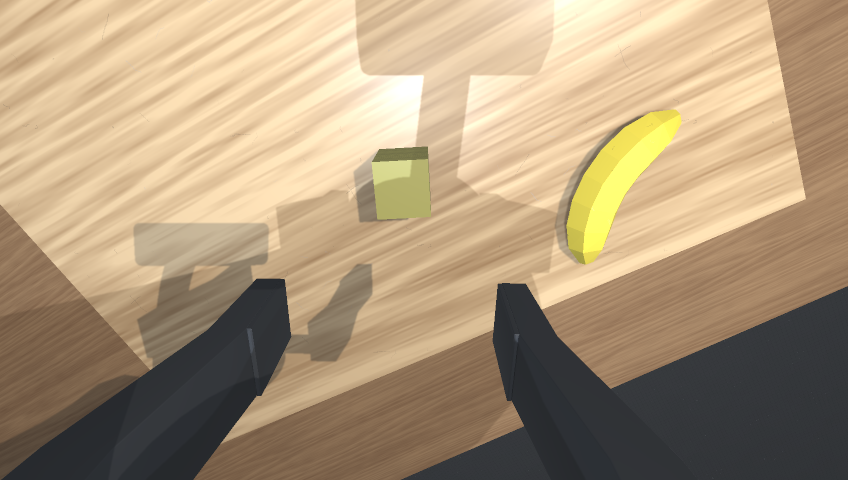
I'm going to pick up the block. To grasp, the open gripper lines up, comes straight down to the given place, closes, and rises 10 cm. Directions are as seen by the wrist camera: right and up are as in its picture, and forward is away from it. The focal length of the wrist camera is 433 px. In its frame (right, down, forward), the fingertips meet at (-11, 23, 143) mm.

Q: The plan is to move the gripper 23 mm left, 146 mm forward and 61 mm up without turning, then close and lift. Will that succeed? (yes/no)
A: no

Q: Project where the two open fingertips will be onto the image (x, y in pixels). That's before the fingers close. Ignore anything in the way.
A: (323, 181) and (425, 183)

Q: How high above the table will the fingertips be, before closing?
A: 22 mm
